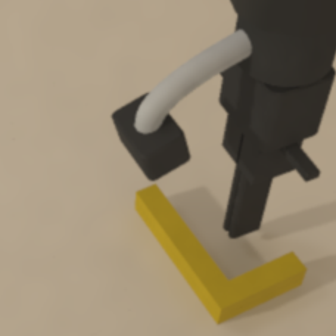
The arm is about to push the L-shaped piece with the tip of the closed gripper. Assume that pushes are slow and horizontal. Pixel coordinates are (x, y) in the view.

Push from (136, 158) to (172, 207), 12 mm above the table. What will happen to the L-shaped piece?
It slides along with almost no turn.
